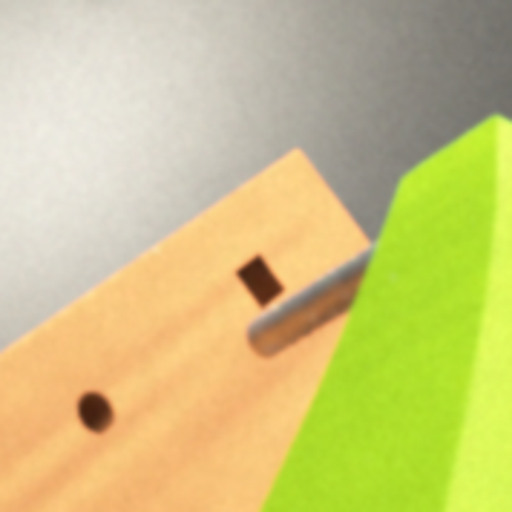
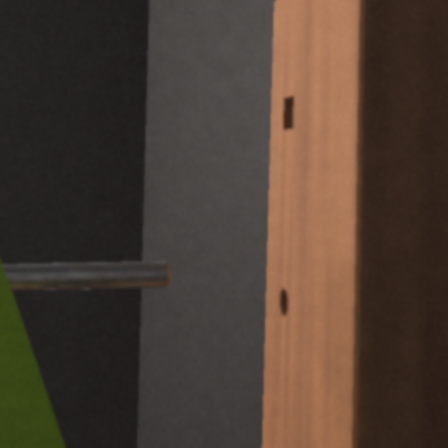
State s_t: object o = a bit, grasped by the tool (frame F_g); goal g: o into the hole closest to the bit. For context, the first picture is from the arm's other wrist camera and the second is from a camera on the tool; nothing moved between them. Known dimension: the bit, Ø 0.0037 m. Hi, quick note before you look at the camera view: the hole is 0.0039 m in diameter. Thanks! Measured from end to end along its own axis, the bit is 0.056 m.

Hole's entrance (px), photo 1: (96, 412)
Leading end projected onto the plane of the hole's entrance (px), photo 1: (143, 429)

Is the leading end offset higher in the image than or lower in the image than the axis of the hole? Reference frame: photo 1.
Lower

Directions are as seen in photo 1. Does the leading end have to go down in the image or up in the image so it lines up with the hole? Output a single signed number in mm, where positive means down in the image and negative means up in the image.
-4
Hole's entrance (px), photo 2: (283, 302)
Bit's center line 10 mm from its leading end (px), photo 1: (332, 295)

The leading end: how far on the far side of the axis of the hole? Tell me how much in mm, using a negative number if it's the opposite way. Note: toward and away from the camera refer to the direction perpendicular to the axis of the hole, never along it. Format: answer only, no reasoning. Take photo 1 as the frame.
3

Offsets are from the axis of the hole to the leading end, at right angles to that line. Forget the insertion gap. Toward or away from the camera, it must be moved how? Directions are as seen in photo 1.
Toward the camera
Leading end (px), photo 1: (260, 339)
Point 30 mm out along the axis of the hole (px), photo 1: (305, 248)

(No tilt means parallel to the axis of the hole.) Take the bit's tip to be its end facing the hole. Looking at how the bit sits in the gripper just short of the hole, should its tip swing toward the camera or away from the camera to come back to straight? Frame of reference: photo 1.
Its tip should swing 5° toward the camera.
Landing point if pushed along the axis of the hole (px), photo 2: (292, 283)
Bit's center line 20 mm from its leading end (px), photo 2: (28, 277)
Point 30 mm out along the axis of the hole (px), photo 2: (76, 287)

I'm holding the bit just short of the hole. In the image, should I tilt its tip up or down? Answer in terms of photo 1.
Down

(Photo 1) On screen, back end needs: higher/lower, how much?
Higher, 4°
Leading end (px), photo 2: (167, 274)
